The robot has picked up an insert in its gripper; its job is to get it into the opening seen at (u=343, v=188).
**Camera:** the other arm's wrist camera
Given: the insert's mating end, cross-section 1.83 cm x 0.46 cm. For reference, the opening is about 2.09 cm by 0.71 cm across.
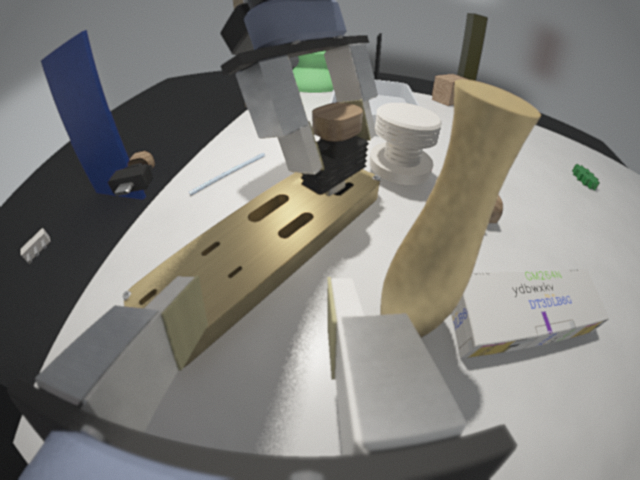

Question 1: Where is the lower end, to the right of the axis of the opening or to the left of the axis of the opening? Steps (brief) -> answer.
Lower end at (334, 190), opening at (343, 188)
Gap along the axis ≈ 10.0 mm
Pushed straight in, it lands at (334, 201)
Its miss has a component of 8.6 px left
Scale that way ≈ 1.39 px/mm
Offset = 8.6 / 1.39 = 6.2 mm
Answer: Left

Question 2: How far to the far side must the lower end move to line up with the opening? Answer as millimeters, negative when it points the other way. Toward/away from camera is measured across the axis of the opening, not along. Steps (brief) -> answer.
Lower end at (334, 190), opening at (343, 188)
Gap along the axis ≈ 10.0 mm
Pushed straight in, it lands at (334, 201)
Its miss has a component of 13.0 px to the near side
Scale that way ≈ 0.86 px/mm
Offset = 13.0 / 0.86 = 15.1 mm
Answer: +15.1

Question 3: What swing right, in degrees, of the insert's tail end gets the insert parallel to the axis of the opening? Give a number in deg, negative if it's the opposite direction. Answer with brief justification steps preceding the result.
Lower end at (334, 190)
50 mm back along its center line: (337, 121)
If it were straight, that would be at (337, 121)
The difference has a component of 0.0 px left
At about 1.76 px/mm, that's 0.0 / 1.76 = 0.0 mm
Its tail end leans asin(0.0 / 50) = 0° that way
Answer: 0

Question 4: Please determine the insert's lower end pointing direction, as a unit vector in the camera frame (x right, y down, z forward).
[0.01, 0.67, 0.74]

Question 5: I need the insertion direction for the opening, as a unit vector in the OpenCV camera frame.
[0.01, 0.67, 0.74]

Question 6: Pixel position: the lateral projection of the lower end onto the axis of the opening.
(344, 177)
